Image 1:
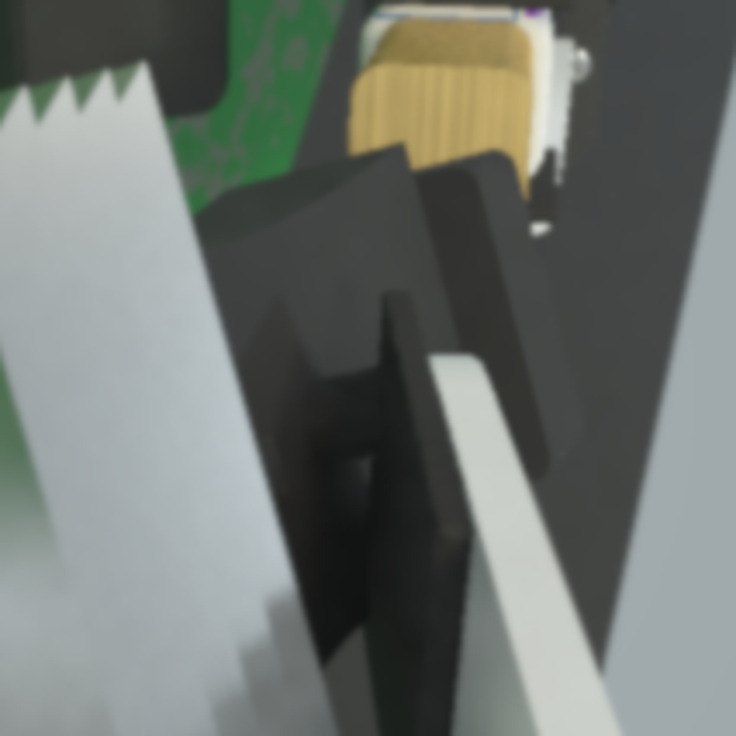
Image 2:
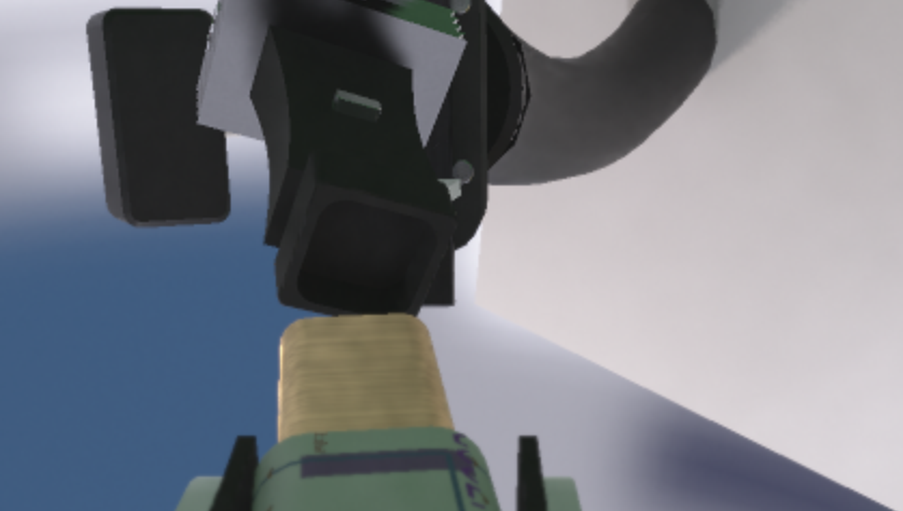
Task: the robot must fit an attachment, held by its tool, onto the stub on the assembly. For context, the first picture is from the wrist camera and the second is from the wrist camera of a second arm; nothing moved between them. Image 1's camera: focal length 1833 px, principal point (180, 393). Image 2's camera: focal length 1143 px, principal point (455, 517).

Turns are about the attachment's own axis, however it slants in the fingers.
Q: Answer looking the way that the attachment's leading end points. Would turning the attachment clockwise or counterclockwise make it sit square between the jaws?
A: Clockwise
